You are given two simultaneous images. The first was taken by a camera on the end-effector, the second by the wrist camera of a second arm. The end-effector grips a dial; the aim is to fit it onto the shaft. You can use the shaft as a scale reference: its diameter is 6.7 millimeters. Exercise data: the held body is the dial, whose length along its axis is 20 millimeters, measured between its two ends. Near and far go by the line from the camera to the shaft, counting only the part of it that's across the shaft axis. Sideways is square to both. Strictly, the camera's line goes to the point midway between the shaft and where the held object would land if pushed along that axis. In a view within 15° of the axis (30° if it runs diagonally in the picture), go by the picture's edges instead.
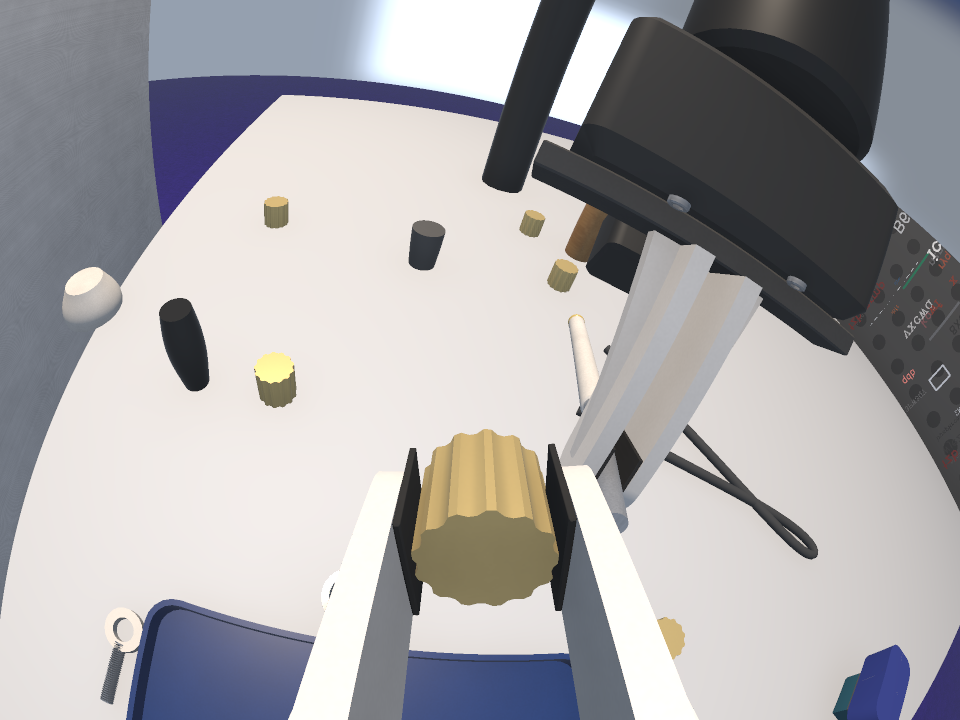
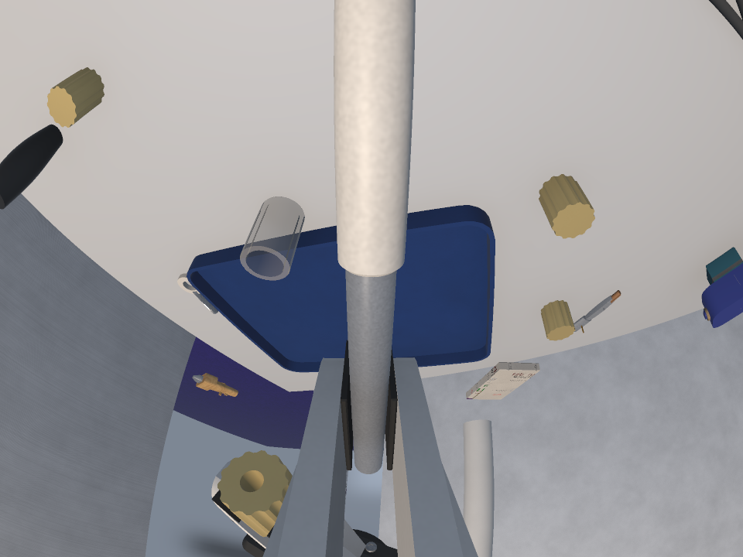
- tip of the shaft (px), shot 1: (612, 524)
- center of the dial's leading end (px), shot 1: (483, 479)
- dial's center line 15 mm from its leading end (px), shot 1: (485, 540)
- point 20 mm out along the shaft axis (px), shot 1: (622, 599)
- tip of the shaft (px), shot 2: (368, 462)
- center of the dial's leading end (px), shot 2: (251, 481)
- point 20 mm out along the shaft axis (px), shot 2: (368, 491)
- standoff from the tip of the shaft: 7.9 mm
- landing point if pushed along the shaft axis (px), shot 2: (243, 468)
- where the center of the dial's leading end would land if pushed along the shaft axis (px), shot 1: (489, 454)
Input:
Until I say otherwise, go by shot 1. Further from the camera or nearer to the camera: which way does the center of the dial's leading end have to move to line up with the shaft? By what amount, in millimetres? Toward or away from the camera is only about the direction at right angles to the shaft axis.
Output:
further, 18.1 mm
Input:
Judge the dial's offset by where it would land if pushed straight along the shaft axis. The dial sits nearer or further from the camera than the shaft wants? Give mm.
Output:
Nearer, 18.1 mm.
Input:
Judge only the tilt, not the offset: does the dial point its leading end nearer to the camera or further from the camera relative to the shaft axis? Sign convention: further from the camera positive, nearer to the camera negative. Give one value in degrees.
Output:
-1
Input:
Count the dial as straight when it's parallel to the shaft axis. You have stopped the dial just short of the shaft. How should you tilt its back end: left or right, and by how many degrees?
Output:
Left, 10°
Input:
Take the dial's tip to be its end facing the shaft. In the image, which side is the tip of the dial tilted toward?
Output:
Left
